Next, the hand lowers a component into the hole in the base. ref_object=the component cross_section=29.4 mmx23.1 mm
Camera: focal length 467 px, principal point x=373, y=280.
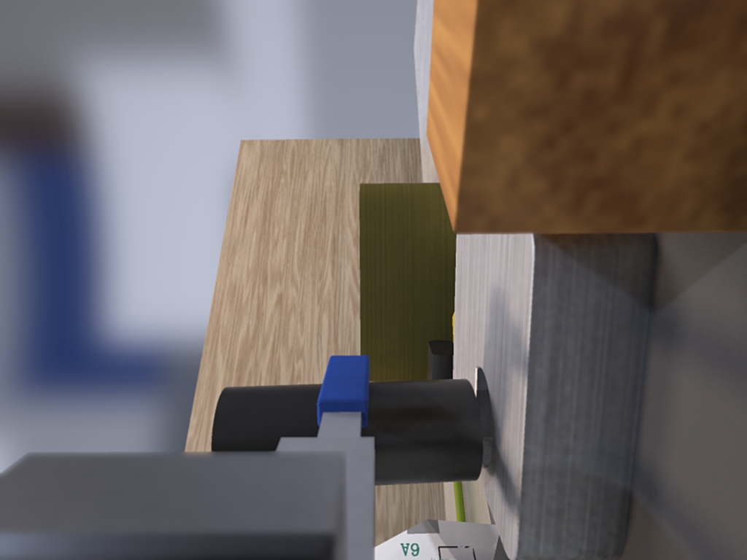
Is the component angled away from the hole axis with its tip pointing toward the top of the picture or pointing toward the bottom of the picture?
up

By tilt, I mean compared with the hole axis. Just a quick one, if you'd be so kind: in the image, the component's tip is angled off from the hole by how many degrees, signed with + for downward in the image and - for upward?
-1.9°

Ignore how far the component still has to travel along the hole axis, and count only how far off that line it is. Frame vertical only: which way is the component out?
Toward the bottom

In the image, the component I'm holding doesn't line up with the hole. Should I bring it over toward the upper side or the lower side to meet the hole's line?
upper

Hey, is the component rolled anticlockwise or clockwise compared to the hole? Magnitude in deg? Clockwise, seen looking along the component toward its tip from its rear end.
0.0°

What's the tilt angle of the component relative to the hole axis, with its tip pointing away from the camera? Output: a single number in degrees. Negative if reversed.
3.7

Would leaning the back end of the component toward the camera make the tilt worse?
Yes

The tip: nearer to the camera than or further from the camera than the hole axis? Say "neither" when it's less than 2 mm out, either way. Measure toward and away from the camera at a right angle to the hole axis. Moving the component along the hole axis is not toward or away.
nearer

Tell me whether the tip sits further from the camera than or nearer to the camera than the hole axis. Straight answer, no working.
nearer

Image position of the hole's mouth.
x=480, y=416

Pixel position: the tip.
x=468, y=428

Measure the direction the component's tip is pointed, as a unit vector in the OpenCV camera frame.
[1.00, -0.02, 0.06]

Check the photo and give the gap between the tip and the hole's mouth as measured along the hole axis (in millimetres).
5 mm

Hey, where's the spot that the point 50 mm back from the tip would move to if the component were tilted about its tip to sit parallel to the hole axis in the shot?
x=303, y=429

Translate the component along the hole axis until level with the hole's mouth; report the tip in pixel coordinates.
x=486, y=428
